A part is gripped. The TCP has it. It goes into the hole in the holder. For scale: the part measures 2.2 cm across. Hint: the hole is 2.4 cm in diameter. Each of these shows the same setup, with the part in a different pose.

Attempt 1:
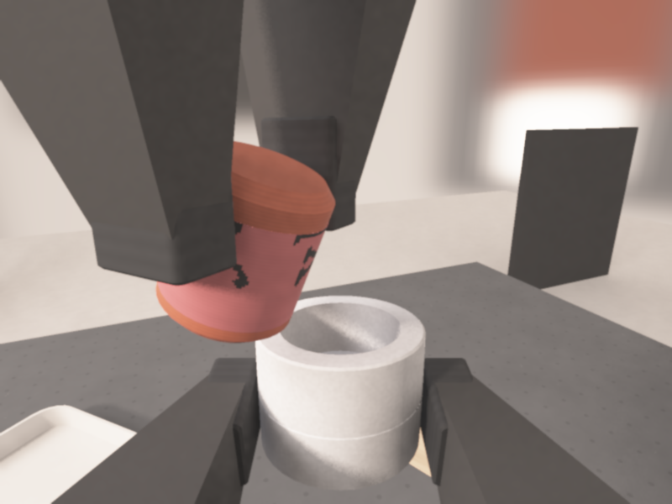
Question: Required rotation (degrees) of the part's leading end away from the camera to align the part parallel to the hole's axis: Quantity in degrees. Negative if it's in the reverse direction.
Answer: -12.8
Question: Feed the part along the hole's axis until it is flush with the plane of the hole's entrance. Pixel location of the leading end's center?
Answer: (228, 352)
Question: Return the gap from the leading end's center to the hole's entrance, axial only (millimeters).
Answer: 8 mm

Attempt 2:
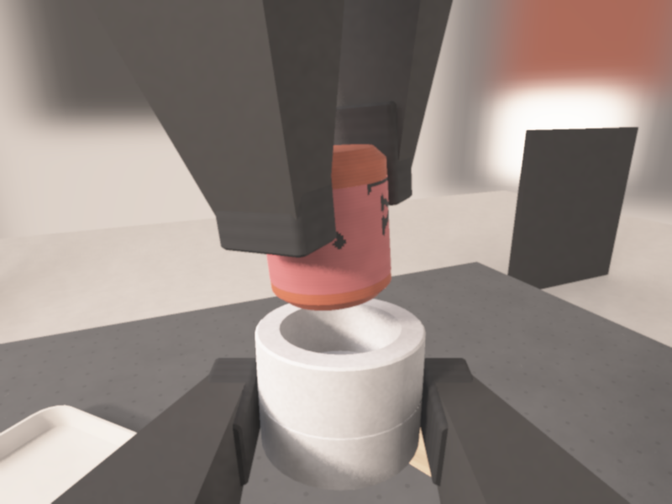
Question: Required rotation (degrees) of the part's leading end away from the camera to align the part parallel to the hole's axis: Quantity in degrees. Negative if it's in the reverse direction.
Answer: -2.8
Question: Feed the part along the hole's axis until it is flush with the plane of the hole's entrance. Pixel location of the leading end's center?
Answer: (332, 331)
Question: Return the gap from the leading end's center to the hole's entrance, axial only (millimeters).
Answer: 8 mm

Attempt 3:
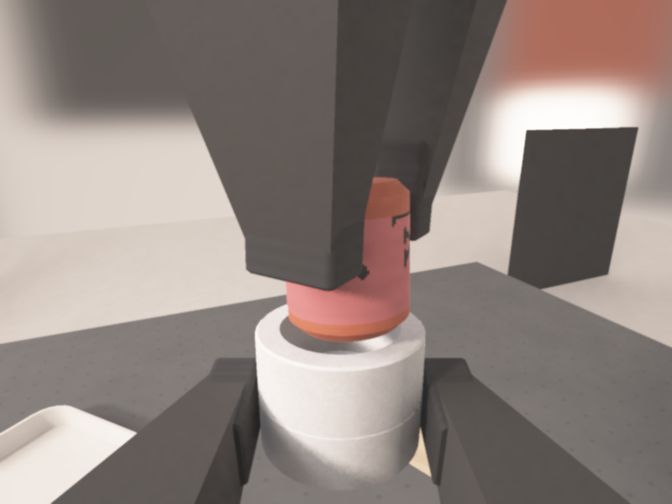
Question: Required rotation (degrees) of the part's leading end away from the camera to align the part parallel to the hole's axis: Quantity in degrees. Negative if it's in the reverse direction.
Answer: 1.4
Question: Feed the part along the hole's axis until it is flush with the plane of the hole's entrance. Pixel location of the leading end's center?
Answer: (349, 336)
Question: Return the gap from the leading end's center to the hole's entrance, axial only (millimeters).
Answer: 3 mm

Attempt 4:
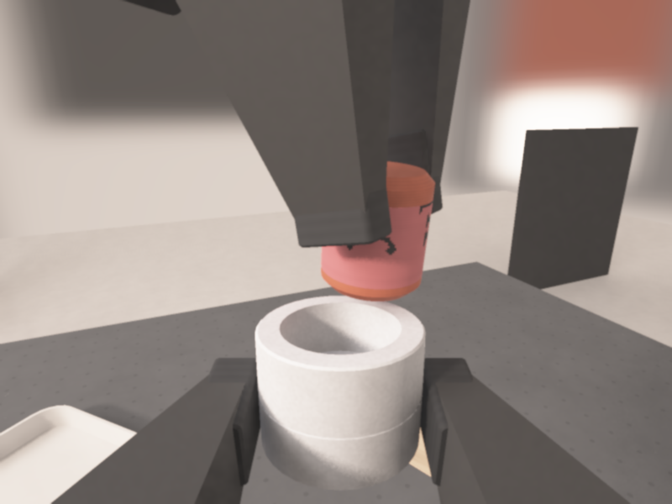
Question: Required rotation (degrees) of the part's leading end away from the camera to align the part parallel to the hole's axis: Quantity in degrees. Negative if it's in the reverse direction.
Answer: -6.6
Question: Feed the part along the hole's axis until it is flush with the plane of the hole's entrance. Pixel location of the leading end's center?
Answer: (369, 302)
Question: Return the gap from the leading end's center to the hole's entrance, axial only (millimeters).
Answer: 5 mm

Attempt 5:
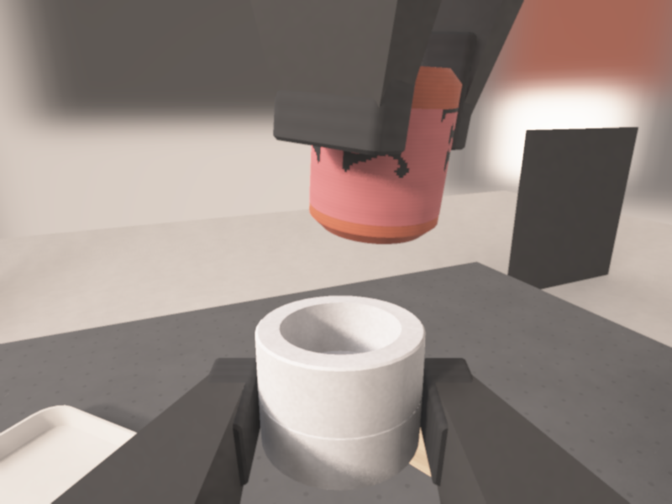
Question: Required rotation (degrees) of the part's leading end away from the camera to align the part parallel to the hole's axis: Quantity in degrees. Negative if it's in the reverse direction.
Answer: -9.7
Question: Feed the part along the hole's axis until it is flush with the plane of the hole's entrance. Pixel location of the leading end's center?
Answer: (369, 335)
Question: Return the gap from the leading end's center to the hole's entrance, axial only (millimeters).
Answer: 21 mm

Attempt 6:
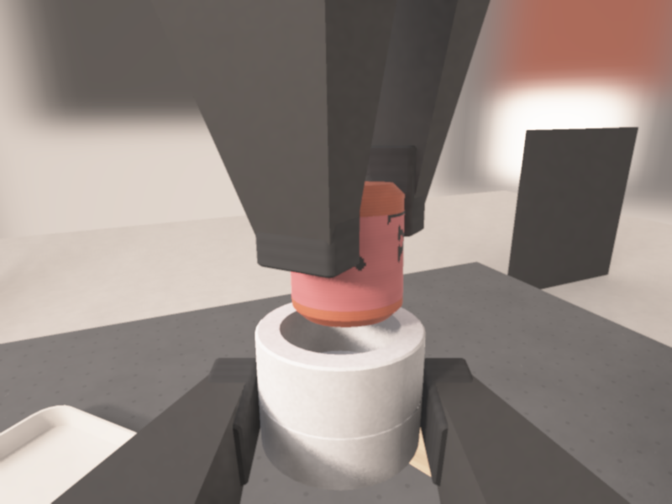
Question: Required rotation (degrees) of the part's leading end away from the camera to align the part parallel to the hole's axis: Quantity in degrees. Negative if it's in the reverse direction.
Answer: 2.9
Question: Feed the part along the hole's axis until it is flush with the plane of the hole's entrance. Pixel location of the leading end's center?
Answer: (347, 319)
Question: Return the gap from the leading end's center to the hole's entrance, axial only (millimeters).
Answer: 2 mm

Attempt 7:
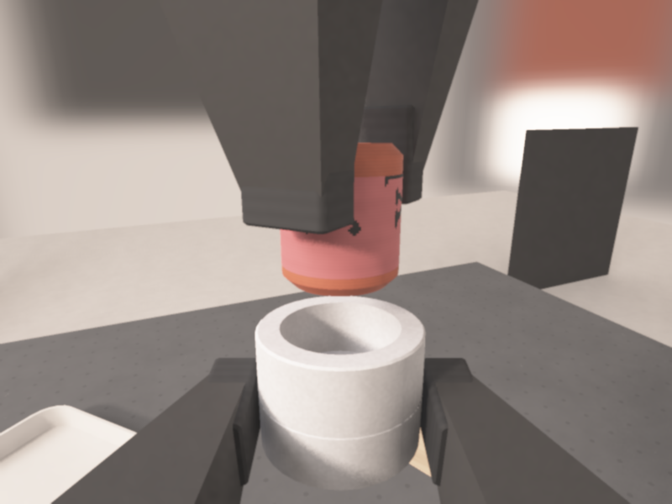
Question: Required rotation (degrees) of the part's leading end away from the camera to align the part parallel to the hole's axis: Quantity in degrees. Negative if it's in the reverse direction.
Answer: 0.0
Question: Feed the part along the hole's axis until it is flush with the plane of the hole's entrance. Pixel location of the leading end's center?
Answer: (340, 325)
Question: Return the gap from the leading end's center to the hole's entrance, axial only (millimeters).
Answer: 9 mm

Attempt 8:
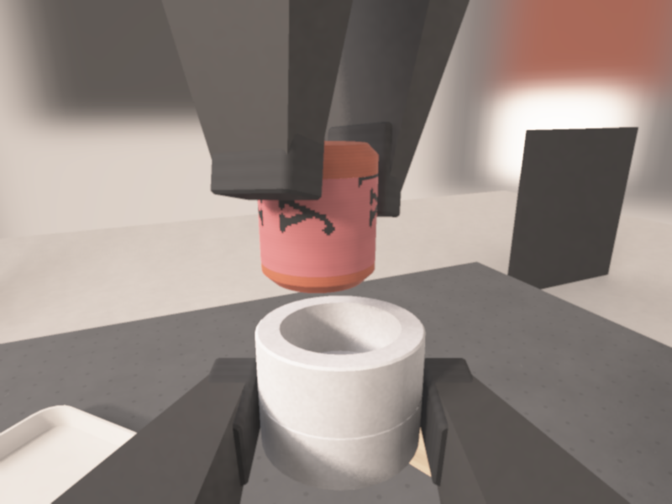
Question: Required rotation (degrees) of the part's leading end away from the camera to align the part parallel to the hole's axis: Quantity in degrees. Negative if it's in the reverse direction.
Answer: -2.3
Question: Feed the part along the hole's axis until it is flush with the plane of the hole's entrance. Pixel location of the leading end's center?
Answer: (319, 320)
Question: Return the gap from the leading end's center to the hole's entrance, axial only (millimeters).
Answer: 9 mm
